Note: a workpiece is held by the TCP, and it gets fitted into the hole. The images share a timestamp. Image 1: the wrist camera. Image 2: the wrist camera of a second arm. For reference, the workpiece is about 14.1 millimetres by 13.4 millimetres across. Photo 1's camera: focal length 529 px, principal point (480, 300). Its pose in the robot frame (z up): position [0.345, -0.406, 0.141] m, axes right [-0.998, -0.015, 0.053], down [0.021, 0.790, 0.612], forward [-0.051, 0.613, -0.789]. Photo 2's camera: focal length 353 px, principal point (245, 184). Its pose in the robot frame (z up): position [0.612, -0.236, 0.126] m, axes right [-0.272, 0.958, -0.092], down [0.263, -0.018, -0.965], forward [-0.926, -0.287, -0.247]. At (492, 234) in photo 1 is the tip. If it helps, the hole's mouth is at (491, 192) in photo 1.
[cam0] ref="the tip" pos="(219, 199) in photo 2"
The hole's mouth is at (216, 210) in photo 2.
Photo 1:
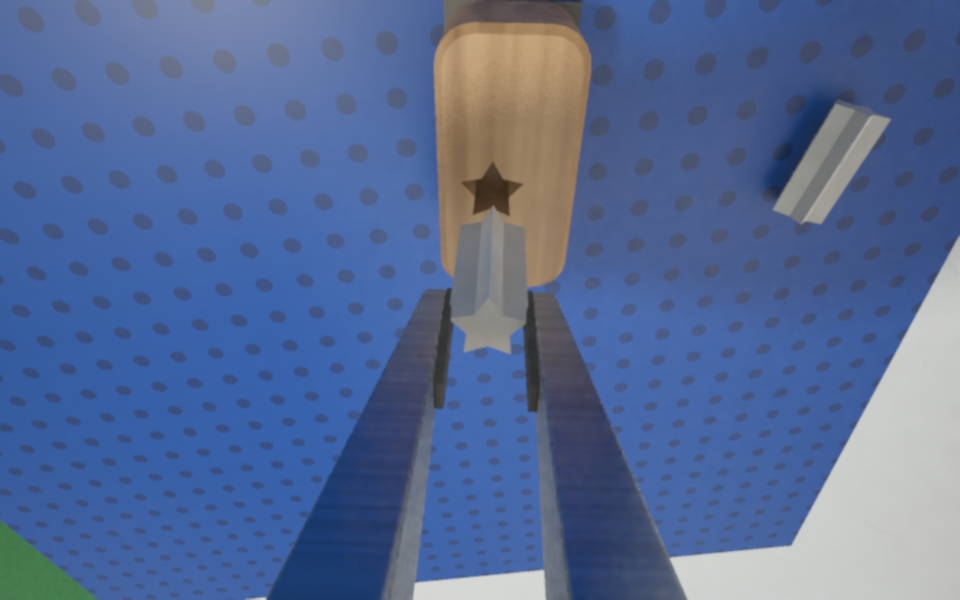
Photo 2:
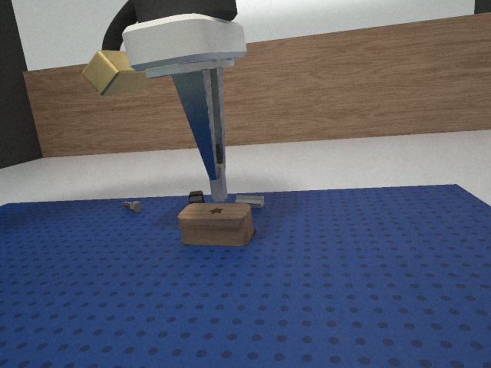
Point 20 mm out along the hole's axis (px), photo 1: (490, 236)
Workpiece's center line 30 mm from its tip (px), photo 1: (488, 325)
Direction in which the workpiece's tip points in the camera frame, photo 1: [0.04, -0.64, 0.77]
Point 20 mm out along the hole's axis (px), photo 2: (212, 189)
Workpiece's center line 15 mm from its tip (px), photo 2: (217, 183)
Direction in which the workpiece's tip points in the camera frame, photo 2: [0.09, 0.94, 0.34]
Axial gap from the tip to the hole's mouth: 11.1 mm
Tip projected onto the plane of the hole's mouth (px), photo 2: (221, 210)
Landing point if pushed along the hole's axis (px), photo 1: (492, 210)
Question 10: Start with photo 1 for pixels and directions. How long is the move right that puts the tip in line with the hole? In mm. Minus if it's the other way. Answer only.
-0.4
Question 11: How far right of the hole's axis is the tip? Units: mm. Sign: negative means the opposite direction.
0.4
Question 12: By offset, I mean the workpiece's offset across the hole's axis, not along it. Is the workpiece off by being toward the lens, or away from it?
Away from the lens, 4.8 mm.
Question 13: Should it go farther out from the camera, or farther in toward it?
Farther in toward the camera, 4.8 mm.
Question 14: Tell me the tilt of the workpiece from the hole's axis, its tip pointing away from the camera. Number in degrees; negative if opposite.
-2
